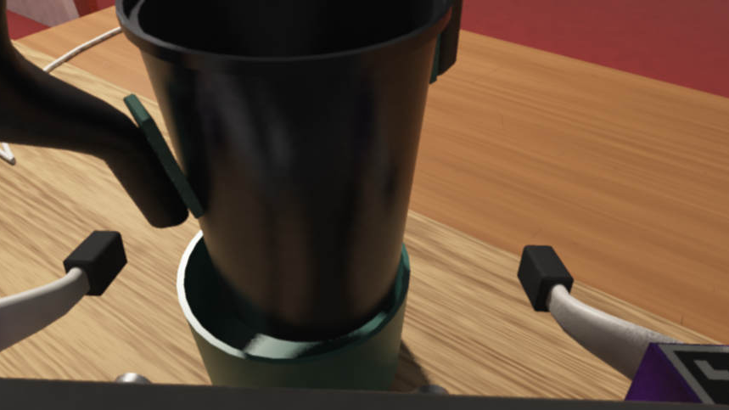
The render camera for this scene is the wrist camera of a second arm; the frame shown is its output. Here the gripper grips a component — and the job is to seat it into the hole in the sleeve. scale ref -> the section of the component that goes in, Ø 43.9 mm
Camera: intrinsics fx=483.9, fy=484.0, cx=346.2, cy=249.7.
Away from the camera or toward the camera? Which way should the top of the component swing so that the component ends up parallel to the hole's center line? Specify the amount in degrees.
0 degrees
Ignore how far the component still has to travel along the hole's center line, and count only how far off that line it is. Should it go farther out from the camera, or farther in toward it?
Farther out from the camera, 2.4 mm.
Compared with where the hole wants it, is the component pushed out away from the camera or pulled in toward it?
Pulled in
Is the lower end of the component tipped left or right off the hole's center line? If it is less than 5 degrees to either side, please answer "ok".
ok
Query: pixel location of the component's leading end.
[309, 268]
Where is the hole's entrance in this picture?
[295, 263]
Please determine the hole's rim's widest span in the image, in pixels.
222 px
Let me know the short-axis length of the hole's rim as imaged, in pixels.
163 px
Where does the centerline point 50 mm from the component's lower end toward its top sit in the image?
[294, 79]
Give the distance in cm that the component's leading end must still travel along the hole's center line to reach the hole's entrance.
0.02 cm
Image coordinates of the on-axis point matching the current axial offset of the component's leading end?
[295, 262]
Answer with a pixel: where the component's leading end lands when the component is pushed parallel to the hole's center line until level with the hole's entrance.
[309, 269]
